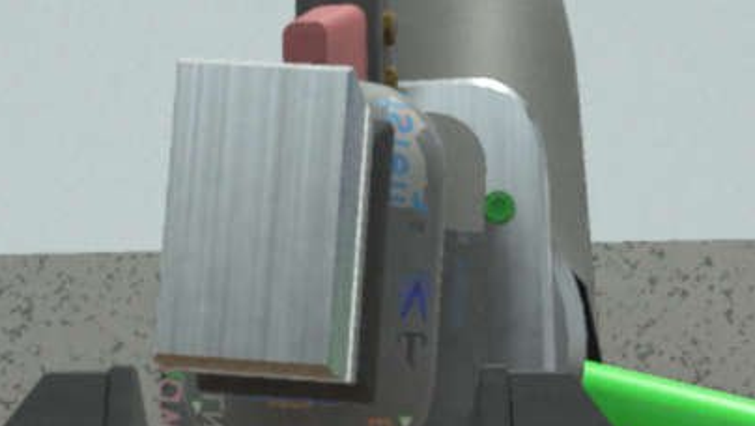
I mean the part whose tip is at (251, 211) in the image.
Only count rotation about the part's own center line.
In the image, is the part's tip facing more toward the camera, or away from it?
toward
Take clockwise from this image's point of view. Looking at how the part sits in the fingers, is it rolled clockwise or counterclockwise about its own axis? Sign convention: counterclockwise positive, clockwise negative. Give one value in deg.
-5
